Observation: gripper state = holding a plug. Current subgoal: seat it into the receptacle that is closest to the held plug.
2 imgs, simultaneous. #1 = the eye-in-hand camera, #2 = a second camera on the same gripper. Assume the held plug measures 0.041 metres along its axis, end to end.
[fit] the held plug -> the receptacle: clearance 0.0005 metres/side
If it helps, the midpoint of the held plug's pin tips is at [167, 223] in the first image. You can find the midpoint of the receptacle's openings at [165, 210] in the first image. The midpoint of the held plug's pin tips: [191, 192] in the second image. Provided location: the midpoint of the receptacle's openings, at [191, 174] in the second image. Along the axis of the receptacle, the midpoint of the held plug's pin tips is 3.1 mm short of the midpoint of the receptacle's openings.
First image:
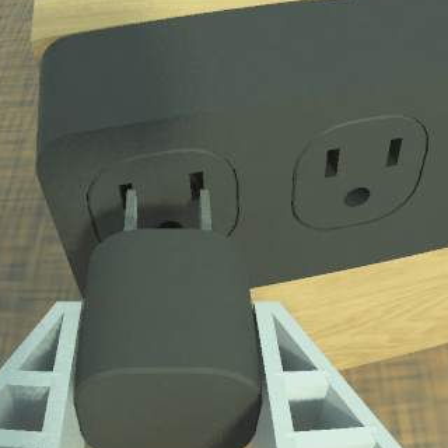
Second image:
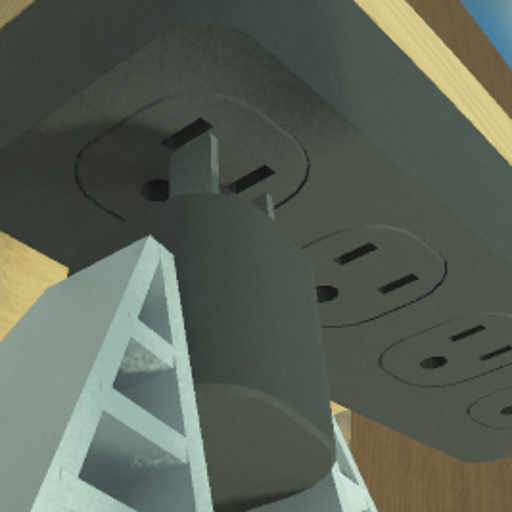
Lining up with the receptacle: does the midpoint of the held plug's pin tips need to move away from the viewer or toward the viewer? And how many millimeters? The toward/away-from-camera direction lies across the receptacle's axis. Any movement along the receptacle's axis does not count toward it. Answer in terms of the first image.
0.0 mm

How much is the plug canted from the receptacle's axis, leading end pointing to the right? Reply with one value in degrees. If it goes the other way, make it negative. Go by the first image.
7

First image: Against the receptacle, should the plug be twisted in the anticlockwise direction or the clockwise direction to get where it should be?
anticlockwise

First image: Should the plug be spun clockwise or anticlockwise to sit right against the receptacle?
anticlockwise

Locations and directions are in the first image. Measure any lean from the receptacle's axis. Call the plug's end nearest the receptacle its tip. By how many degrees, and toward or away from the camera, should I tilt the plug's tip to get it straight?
7 degrees, toward the camera.

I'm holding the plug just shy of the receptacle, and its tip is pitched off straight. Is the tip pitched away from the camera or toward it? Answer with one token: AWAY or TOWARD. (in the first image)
AWAY

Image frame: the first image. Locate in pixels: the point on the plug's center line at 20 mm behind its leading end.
[167, 307]

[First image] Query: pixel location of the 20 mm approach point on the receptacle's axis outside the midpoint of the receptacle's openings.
[180, 299]

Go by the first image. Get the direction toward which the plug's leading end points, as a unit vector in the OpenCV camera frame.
[0.00, -0.61, 0.79]

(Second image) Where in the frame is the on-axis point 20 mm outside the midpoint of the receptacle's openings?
[189, 302]

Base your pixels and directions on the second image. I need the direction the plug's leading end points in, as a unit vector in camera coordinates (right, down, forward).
[0.00, -0.61, 0.79]

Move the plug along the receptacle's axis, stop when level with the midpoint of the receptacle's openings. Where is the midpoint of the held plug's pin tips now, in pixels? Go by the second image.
[191, 174]

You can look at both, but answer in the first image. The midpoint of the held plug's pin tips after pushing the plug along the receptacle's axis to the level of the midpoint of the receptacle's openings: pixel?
[165, 210]

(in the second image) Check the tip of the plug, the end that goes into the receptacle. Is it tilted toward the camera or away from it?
Away from it

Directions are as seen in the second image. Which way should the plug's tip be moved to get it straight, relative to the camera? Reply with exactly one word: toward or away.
toward

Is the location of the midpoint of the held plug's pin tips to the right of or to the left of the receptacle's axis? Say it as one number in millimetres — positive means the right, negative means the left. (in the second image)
0.0
